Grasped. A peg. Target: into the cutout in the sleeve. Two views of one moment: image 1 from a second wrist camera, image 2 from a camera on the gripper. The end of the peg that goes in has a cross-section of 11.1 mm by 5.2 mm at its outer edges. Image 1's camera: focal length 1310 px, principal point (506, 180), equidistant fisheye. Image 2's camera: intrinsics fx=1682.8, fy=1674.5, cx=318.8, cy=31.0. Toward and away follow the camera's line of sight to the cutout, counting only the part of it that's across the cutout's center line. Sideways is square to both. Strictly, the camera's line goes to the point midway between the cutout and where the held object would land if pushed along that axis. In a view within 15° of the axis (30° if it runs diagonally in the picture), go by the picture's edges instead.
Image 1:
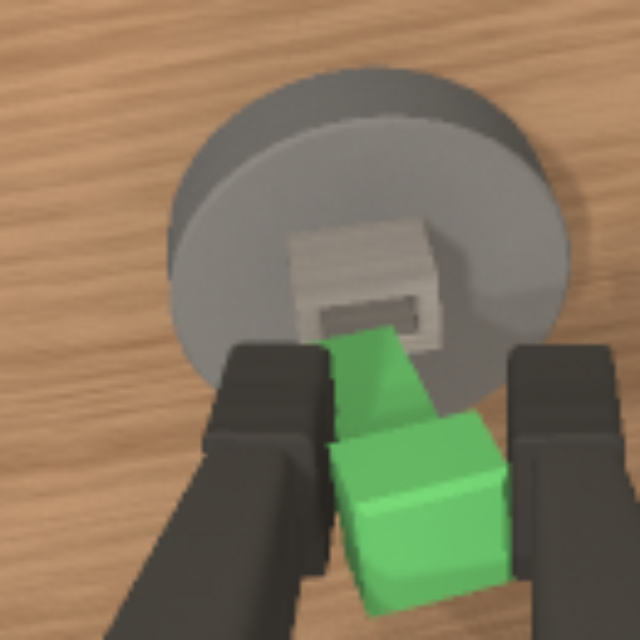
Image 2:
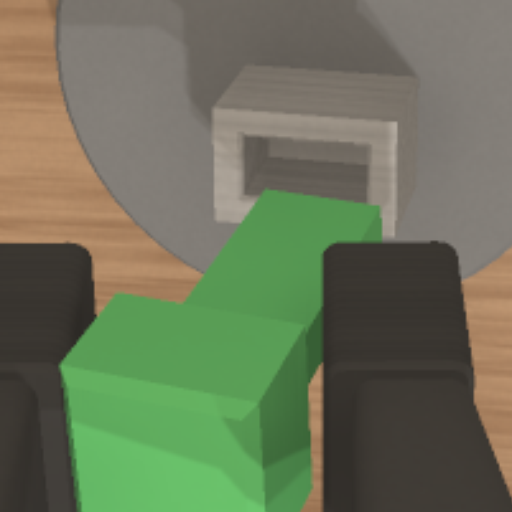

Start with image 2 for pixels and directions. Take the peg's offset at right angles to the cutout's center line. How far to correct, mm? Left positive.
3.8 mm
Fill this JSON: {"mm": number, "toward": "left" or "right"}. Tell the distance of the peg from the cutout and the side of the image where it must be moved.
{"mm": 3.8, "toward": "left"}
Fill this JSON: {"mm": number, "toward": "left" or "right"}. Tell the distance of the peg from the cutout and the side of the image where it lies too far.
{"mm": 3.8, "toward": "right"}
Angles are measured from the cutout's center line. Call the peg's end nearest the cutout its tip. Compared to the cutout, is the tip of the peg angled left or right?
Right.
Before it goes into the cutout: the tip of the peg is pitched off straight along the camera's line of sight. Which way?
Toward the lens
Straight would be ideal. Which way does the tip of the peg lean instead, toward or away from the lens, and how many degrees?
Toward the lens, 10°
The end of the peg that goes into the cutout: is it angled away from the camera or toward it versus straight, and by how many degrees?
Toward the camera, 10°
